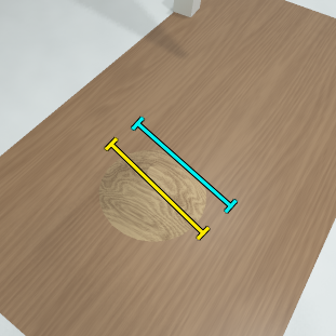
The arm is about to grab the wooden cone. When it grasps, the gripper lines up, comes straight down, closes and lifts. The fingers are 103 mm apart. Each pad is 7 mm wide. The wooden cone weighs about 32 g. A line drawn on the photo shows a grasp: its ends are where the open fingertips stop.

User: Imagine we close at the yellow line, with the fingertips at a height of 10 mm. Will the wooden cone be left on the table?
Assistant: Yes.
